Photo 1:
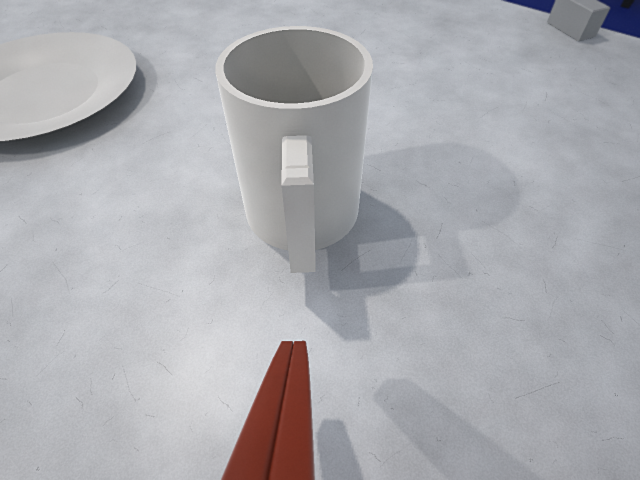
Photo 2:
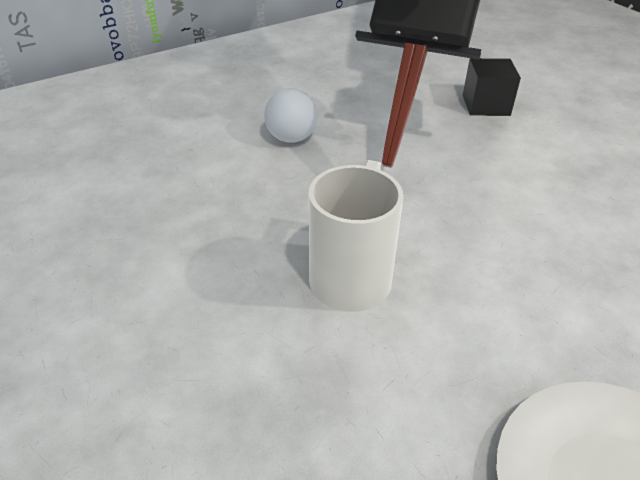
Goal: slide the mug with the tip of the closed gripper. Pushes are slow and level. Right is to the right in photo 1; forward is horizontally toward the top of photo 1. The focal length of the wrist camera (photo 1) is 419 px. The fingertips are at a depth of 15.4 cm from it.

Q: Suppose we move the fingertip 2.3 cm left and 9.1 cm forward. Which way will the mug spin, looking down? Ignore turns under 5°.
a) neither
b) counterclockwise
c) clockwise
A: c
